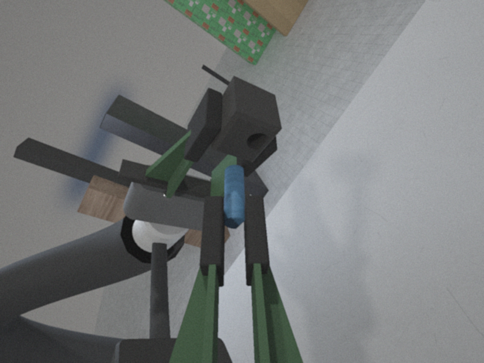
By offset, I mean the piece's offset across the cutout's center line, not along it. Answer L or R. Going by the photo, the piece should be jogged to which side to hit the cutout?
R
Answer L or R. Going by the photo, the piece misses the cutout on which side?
L
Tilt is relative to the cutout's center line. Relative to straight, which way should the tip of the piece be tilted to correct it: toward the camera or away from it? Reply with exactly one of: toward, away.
toward
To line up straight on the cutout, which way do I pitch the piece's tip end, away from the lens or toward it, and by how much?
Toward the lens, 5°
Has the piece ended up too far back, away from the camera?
Yes
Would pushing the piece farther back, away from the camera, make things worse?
Yes
